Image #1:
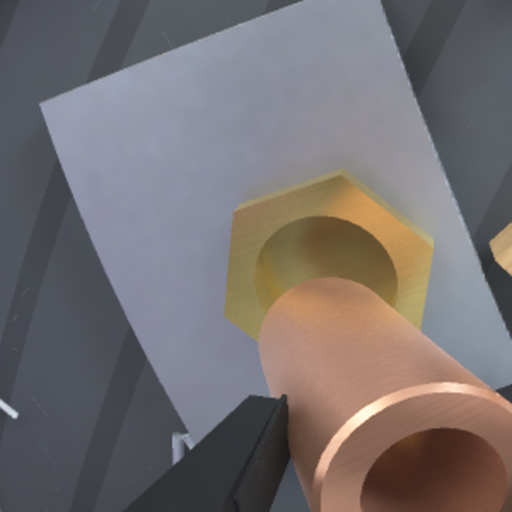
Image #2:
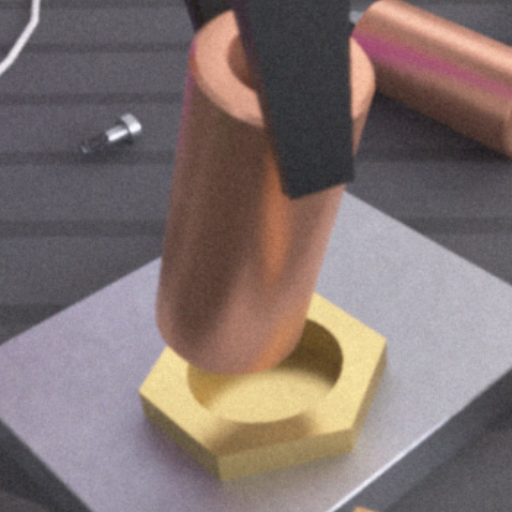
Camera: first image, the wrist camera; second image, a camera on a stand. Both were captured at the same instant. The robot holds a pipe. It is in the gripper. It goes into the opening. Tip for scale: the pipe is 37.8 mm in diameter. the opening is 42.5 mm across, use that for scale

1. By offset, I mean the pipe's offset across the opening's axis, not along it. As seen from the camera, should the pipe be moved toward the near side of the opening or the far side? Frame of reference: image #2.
far
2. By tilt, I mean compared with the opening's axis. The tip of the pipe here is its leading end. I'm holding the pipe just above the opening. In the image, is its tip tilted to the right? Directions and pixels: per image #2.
No
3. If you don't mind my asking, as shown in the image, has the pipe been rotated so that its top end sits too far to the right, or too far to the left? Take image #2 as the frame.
Its top end sits 12° too far to the right.
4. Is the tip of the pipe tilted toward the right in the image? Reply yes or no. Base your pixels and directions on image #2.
no
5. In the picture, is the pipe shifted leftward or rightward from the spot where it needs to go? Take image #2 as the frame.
It's shifted leftward.
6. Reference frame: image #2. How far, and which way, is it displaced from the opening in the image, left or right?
7.0 mm left
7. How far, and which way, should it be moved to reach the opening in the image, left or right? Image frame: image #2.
7.0 mm right
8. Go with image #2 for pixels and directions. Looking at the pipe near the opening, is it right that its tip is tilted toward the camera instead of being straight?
No
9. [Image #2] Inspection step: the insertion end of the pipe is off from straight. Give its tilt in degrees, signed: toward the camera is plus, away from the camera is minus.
-14°
